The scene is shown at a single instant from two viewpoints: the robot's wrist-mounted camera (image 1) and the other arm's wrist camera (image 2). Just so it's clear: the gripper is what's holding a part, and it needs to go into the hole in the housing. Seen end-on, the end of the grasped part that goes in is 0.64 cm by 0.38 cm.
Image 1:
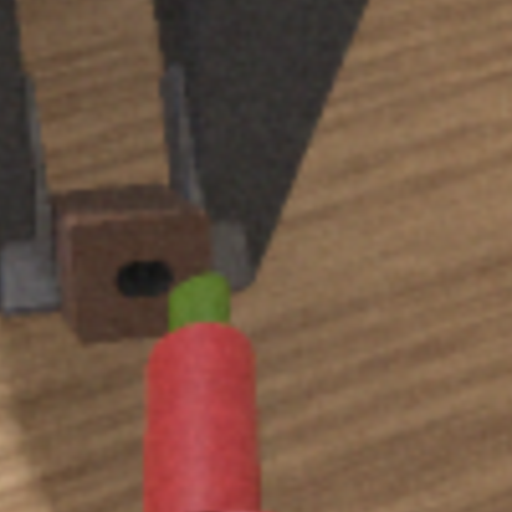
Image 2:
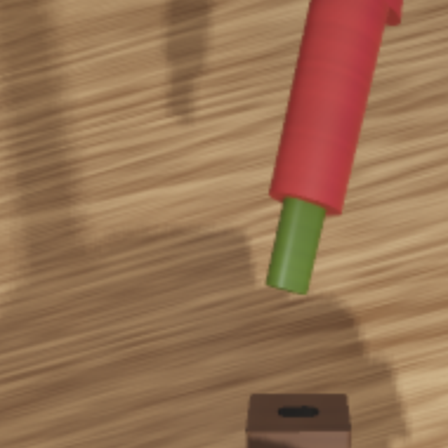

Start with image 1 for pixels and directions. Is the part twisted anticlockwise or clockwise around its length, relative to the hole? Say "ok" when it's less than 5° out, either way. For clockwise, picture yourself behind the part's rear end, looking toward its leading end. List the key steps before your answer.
Across its leading end, its midline runs from (172, 305) to (228, 280)
Matched to the hole, that would run from (168, 293) to (231, 292)
So it's rolled about 27° anticlockwise
Answer: anticlockwise
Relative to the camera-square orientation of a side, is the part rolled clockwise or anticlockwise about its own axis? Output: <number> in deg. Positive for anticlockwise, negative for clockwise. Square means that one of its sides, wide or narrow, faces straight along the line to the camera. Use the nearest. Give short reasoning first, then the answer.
Across its leading end, its midline runs from (172, 305) to (228, 280)
Square to the camera, that would run from (168, 293) to (231, 292)
So it's rolled about 27° anticlockwise
Answer: 27
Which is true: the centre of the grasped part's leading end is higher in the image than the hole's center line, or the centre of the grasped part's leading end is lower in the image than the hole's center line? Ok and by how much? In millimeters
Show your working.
Leading end at (200, 293), hole at (144, 279)
Gap along the axis ≈ 20.3 mm
Pushed straight in, it lands at (157, 255)
Its miss has a component of 22.6 px toward the top of the picture
Scale that way ≈ 9.13 px/mm
Offset = 22.6 / 9.13 = 2.5 mm
Answer: 2.5 mm higher
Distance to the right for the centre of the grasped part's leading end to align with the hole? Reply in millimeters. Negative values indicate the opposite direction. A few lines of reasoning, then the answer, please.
Leading end at (200, 293), hole at (144, 279)
Gap along the axis ≈ 20.3 mm
Pushed straight in, it lands at (157, 255)
Its miss has a component of 13.3 px to the right
Scale that way ≈ 8.75 px/mm
Offset = 13.3 / 8.75 = 1.5 mm
Answer: -1.5
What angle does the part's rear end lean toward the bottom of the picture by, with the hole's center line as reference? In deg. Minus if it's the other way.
22
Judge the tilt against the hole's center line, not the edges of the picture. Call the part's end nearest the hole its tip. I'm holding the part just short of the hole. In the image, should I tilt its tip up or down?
Down
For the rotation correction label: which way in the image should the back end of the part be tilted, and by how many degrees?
Right, 12°
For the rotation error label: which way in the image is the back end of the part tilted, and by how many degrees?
Left, 12°
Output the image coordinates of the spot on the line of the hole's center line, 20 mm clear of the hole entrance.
(184, 318)
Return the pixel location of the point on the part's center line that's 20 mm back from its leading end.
(200, 418)
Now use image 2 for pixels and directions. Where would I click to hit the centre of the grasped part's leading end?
(286, 290)
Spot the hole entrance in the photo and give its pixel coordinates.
(298, 411)
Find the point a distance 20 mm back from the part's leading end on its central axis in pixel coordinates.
(319, 142)
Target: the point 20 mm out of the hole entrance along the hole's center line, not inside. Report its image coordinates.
(297, 286)
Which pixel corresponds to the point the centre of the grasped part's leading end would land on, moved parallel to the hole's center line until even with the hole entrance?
(287, 418)
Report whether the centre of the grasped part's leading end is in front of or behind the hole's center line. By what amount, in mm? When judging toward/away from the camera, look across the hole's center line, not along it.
2.4 mm in front
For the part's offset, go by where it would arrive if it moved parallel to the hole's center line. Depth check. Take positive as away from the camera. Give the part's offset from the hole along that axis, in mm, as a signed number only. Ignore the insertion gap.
-2.4
